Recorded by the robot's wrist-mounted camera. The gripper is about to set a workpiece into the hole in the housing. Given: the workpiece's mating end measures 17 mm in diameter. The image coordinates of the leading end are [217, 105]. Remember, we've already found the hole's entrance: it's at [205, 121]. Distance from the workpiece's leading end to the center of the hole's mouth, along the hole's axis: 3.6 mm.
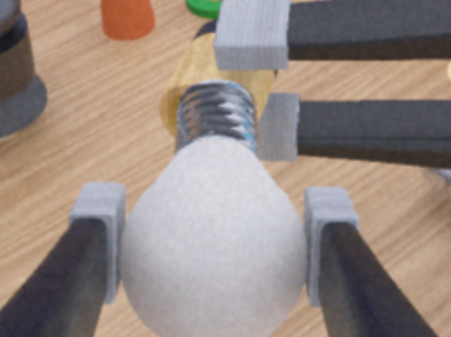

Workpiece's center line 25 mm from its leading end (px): [215, 200]
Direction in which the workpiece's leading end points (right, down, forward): [-0.01, -0.68, 0.73]
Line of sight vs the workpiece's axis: 45.6°
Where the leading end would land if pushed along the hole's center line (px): [222, 94]
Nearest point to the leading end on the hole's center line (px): [199, 133]
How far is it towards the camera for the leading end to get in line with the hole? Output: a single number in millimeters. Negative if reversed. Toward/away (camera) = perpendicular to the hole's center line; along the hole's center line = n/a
-10.5
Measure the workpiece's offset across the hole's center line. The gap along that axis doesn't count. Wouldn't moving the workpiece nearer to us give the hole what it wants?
No
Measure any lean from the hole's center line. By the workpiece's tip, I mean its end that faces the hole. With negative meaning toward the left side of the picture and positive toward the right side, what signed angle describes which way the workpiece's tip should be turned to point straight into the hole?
+16.4°
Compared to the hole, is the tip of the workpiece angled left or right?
Left.
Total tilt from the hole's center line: 17.2°
